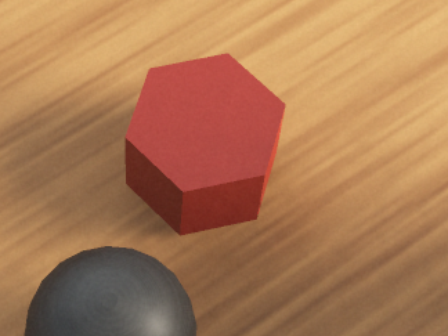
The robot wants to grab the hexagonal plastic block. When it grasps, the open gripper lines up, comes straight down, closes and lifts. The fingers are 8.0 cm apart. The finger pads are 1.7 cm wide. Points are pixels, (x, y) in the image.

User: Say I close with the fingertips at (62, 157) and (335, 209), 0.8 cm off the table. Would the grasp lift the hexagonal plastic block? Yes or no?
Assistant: Yes
